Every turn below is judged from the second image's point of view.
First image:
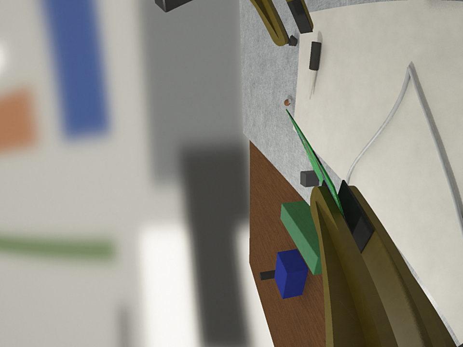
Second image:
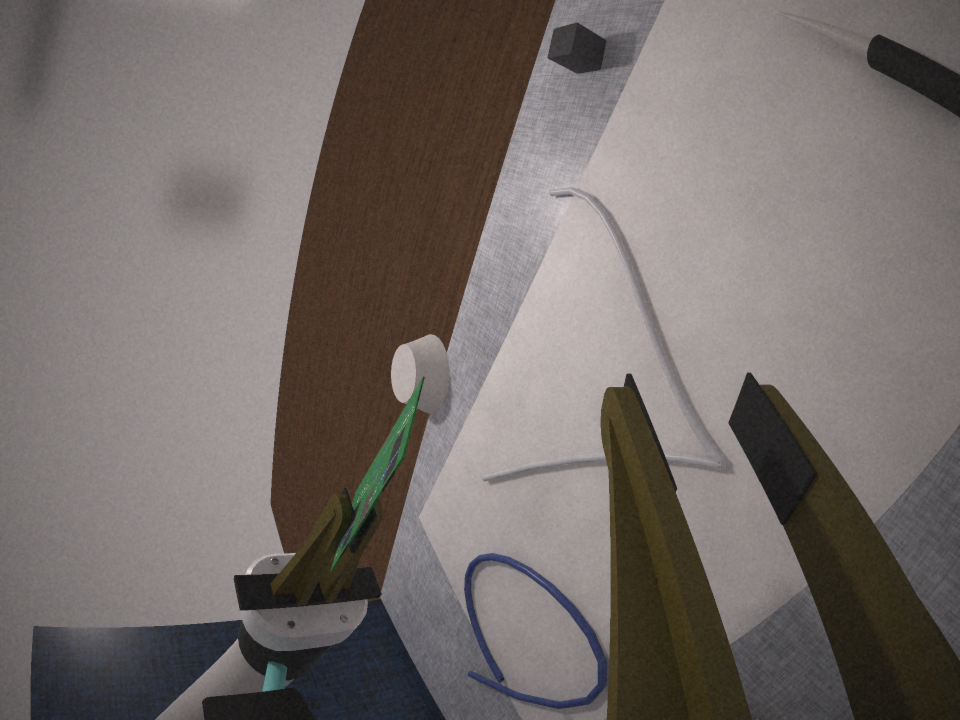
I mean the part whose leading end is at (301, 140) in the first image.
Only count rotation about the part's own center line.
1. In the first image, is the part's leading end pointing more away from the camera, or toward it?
away
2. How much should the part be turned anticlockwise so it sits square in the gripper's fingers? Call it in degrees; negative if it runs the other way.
31
